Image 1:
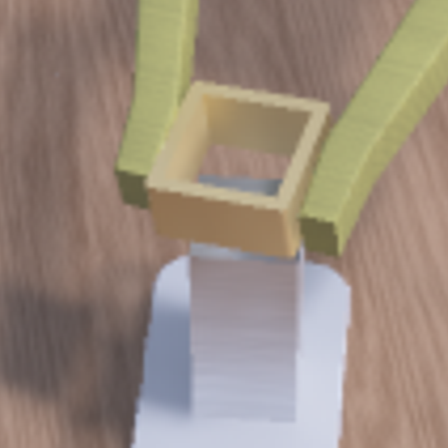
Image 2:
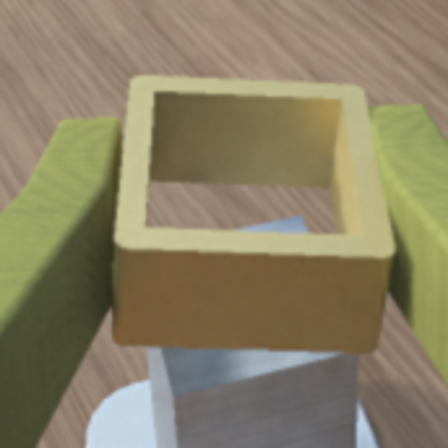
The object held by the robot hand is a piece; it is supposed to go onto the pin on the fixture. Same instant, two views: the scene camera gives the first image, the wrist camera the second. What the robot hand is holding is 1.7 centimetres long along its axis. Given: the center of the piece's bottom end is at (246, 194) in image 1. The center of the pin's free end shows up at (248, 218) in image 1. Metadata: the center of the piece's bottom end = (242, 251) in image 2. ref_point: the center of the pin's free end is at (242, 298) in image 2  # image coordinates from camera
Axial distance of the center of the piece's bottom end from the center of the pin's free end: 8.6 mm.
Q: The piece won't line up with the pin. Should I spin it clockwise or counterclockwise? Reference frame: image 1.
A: Spin it 14° counterclockwise.
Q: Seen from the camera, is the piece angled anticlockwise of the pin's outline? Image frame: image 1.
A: No
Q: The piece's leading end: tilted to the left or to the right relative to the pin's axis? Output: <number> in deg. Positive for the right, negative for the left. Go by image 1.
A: 6
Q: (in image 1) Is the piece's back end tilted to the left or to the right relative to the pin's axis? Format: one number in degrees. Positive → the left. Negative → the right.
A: 6
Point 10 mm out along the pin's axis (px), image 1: (248, 189)
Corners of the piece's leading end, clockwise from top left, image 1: (201, 130), (337, 153), (293, 261), (153, 235)
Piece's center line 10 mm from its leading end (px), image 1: (241, 164)
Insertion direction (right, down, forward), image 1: [-0.01, 0.63, 0.77]
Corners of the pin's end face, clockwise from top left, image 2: (136, 252), (301, 215), (359, 349), (172, 396)
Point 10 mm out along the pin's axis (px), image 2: (239, 246)
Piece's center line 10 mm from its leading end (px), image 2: (247, 195)
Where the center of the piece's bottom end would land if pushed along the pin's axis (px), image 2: (244, 296)
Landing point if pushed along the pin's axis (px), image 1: (246, 219)
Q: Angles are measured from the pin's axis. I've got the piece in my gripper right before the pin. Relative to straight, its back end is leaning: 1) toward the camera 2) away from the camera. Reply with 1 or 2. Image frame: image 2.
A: 2
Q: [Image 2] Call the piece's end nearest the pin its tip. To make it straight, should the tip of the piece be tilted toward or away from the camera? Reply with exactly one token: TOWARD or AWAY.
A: AWAY
